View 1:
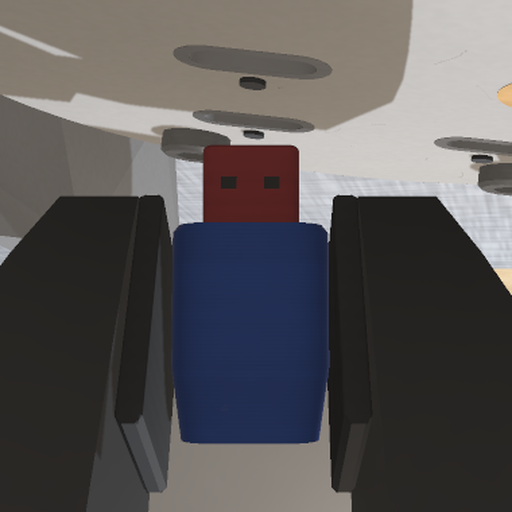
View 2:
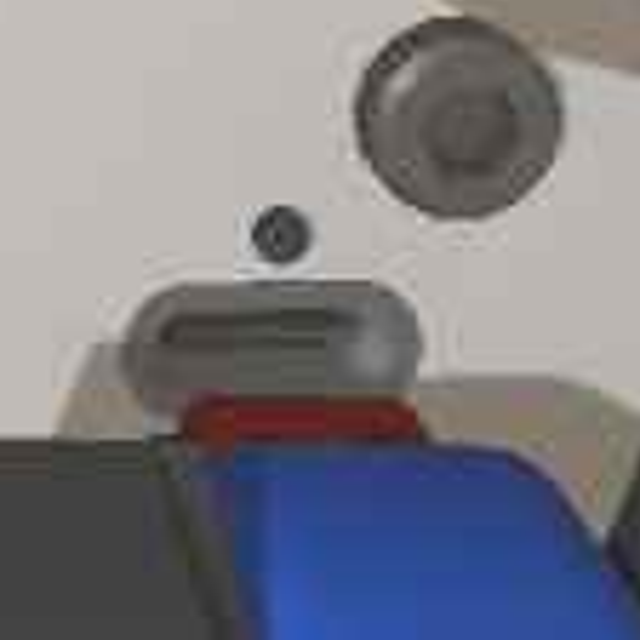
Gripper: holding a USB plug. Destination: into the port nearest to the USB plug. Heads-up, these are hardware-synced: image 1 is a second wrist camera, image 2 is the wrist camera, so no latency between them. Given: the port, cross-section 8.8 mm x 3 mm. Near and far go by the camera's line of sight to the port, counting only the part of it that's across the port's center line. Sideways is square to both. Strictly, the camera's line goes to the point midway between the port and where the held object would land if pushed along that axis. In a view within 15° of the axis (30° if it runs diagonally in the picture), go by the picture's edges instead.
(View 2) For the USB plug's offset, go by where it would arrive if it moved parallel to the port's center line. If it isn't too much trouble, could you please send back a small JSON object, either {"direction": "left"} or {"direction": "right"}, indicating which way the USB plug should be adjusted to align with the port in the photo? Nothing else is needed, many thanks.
{"direction": "right"}

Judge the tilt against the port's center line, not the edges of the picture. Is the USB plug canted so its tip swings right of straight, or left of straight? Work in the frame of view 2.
Right

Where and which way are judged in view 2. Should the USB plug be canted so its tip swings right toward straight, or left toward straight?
Left

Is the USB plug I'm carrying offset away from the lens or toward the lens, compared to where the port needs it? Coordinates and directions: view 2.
It's offset away from the lens.

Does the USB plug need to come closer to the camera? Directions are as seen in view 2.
Yes.

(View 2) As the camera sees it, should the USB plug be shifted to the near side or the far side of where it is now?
the near side
